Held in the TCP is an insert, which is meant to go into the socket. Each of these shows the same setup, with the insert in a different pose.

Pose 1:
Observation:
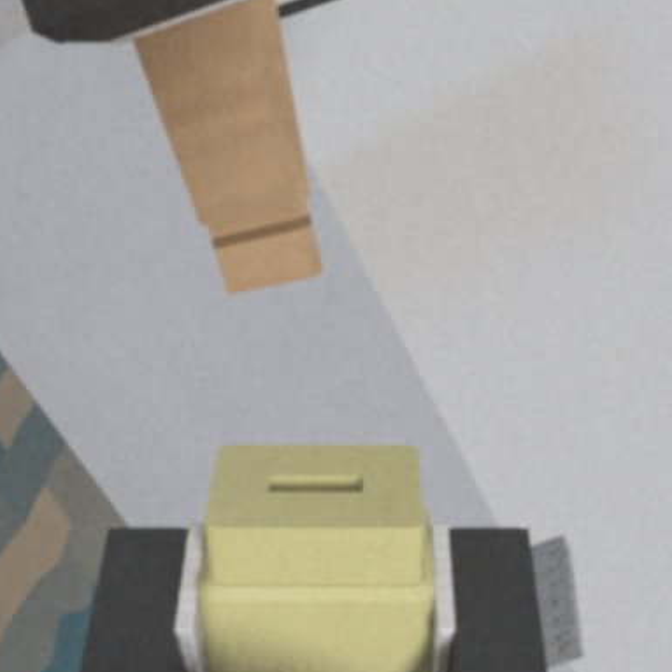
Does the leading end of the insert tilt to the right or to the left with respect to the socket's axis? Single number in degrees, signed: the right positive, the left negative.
+12.7
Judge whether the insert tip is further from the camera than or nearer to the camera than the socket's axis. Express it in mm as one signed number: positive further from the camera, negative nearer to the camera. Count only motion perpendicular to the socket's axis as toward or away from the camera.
-2.1
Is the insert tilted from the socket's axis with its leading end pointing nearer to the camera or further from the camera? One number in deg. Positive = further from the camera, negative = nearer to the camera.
-18.0
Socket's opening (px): [316, 483]
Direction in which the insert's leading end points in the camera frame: [0.24, 0.90, 0.36]
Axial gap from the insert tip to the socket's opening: 23.1 mm

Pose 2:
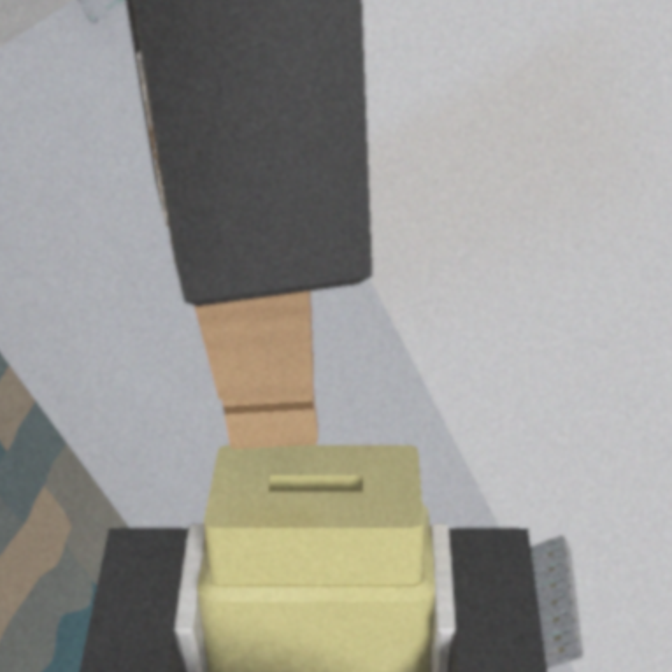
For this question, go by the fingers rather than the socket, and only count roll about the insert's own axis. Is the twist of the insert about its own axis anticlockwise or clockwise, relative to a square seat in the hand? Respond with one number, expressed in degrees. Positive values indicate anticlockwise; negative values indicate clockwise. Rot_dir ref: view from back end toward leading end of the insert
-13.9
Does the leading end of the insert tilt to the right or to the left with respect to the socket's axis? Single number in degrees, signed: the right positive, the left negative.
+4.1
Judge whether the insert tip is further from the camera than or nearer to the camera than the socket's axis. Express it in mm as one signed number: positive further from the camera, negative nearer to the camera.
+1.4
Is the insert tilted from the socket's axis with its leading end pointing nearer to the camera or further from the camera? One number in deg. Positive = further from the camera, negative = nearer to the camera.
-0.9
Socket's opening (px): [316, 483]
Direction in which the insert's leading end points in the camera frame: [0.07, 0.79, 0.62]
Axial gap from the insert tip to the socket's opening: 4.6 mm

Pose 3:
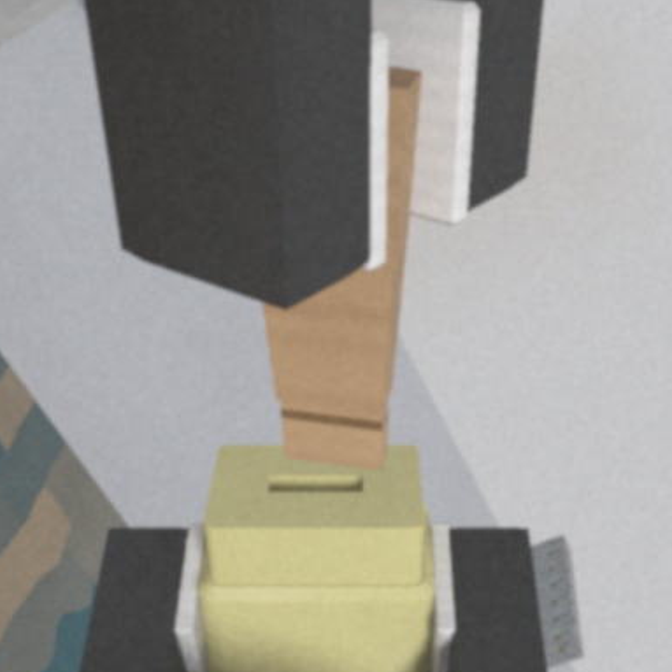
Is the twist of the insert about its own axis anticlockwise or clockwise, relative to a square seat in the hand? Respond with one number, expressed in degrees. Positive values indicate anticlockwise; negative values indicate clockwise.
+22.7
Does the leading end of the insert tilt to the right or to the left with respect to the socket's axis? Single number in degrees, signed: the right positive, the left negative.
0.0
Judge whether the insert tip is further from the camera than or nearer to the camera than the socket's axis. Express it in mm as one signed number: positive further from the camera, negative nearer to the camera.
-11.8
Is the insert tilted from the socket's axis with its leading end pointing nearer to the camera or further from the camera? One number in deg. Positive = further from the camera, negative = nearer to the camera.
0.0
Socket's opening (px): [316, 483]
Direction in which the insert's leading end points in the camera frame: [0.00, 0.78, 0.62]
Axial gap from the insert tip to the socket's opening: 10.9 mm
